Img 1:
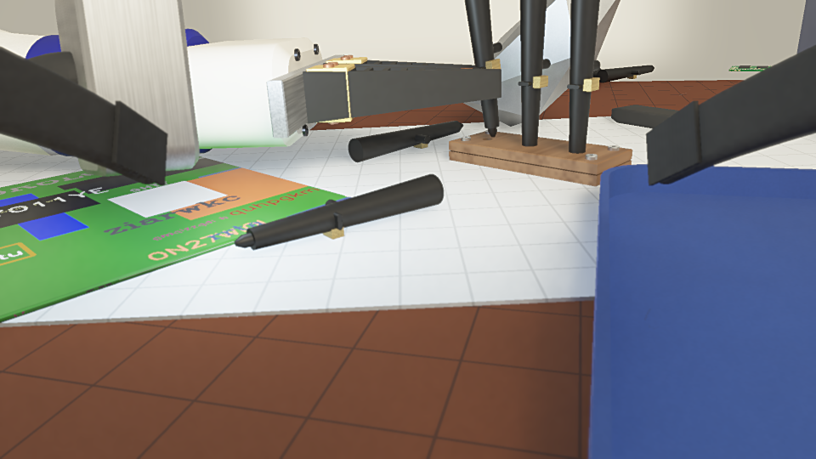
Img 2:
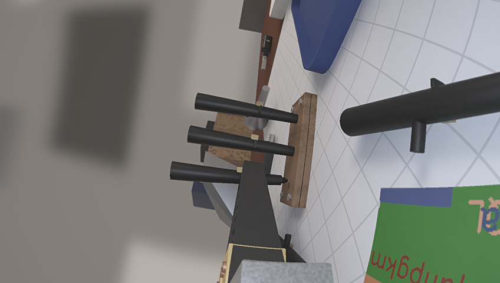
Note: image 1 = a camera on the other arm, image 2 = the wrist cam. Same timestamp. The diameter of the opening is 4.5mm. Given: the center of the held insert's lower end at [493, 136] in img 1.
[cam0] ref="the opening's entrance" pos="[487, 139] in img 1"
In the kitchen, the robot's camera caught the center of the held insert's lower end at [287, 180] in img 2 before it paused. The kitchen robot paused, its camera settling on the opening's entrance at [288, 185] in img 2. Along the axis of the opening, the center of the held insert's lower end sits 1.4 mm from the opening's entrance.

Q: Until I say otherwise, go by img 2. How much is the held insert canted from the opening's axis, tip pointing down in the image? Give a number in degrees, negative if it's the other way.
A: -4
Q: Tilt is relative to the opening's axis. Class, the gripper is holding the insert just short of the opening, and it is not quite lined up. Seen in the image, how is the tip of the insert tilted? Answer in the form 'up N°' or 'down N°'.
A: up 4°
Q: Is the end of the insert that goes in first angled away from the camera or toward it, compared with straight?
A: away
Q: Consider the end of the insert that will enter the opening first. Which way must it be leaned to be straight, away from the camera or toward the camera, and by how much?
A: Toward the camera, 6°
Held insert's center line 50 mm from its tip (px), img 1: [479, 20]
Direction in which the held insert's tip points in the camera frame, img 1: [0.17, 0.92, 0.36]
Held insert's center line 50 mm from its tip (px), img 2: [208, 174]
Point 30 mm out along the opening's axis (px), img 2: [242, 179]
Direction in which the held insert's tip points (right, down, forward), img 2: [0.97, 0.11, 0.20]
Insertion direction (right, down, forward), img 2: [0.98, 0.17, 0.09]
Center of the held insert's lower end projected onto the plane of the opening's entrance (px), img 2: [289, 180]
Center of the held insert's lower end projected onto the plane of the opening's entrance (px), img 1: [493, 139]
